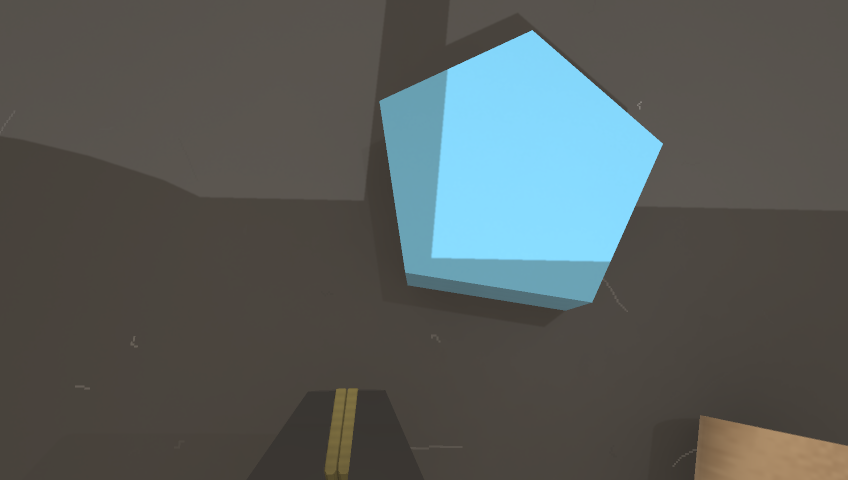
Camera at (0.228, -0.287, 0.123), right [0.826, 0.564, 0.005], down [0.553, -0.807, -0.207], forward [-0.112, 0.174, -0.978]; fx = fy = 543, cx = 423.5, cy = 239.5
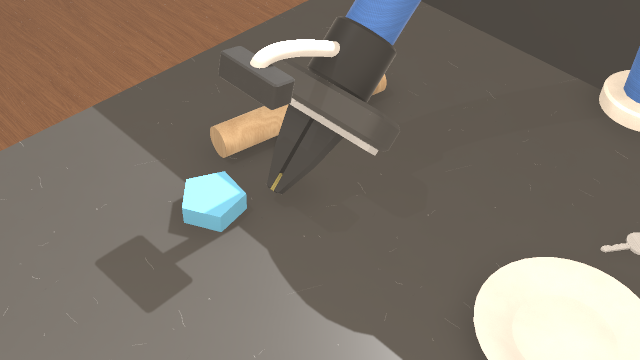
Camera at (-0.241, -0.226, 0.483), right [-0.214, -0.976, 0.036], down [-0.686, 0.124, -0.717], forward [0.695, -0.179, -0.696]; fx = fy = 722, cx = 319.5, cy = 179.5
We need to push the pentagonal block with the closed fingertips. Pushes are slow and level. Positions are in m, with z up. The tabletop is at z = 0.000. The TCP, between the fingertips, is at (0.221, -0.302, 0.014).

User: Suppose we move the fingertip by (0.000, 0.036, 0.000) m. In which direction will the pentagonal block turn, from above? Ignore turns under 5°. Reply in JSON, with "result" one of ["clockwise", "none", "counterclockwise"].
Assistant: {"result": "none"}

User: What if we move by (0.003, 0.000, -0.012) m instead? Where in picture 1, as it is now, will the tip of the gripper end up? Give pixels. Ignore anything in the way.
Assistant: (365, 402)

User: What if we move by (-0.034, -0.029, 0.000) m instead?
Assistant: (113, 424)
